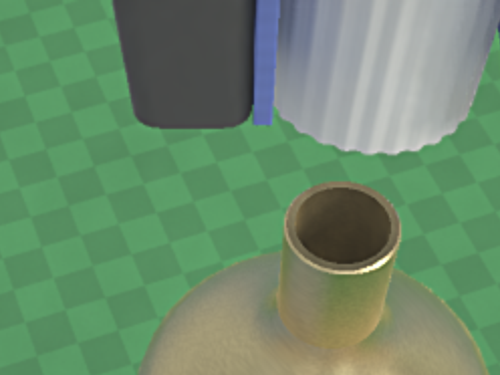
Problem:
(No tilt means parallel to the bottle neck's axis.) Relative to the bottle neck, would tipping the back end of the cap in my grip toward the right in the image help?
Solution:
No

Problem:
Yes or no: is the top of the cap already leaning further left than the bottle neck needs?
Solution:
no

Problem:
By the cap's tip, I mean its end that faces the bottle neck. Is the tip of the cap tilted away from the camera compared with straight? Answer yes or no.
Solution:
no

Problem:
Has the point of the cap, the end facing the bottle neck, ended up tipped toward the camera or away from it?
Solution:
Toward the camera
